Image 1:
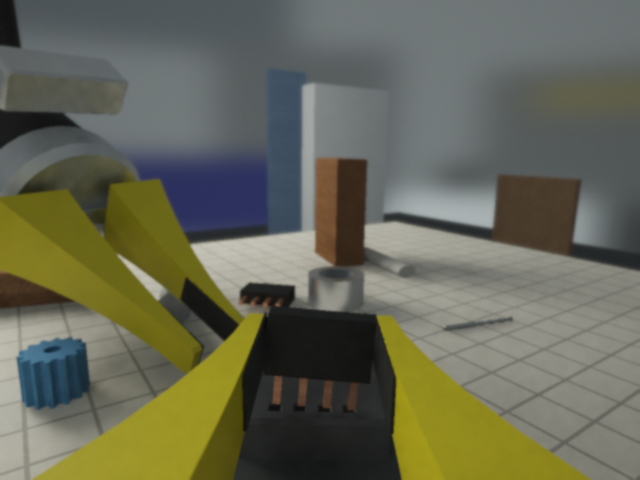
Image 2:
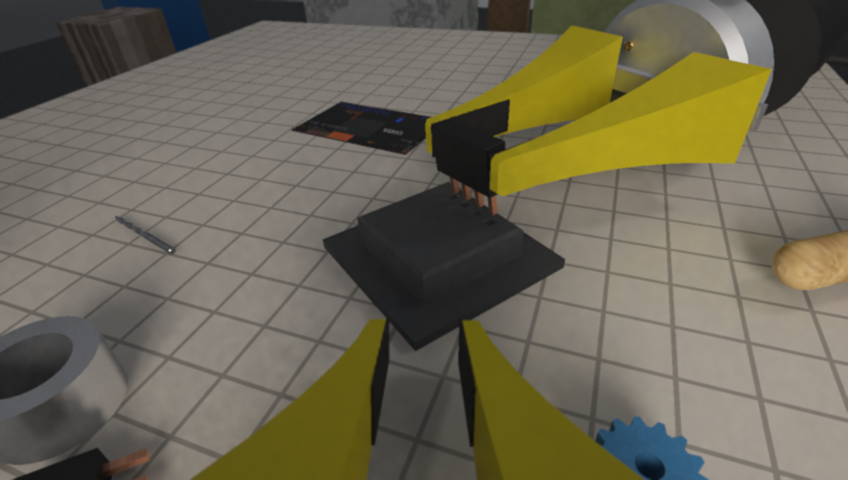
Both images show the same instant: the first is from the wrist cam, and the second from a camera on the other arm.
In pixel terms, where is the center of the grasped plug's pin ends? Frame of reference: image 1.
[314, 405]
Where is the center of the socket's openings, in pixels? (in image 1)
[312, 407]
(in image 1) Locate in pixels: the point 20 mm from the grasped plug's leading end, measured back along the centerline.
[319, 344]
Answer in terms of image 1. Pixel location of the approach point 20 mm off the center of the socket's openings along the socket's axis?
[312, 350]
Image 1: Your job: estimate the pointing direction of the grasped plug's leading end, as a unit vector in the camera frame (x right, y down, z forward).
[-0.09, 0.99, 0.10]
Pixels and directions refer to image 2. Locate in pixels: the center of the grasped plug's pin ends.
[473, 201]
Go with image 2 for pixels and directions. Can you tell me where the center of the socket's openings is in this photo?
[471, 208]
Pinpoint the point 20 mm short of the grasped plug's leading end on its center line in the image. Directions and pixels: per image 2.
[468, 157]
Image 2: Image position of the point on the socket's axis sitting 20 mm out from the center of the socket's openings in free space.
[472, 164]
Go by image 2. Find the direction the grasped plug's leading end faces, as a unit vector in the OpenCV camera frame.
[0.16, 0.79, 0.59]
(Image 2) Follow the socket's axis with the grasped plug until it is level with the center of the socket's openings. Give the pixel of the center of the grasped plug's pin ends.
[473, 206]
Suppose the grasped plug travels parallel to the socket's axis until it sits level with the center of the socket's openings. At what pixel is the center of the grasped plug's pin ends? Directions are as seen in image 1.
[313, 411]
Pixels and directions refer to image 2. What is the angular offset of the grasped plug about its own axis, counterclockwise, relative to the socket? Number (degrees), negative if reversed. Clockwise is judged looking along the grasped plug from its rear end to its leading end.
0
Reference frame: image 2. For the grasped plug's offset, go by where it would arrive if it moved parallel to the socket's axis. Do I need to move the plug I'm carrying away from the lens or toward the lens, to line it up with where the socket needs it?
I need to move it toward the lens.
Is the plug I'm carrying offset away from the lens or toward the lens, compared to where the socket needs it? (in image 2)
It's offset away from the lens.
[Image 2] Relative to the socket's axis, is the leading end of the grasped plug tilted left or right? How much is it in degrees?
7° right
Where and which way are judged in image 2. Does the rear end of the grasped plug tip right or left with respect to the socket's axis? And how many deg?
7° left
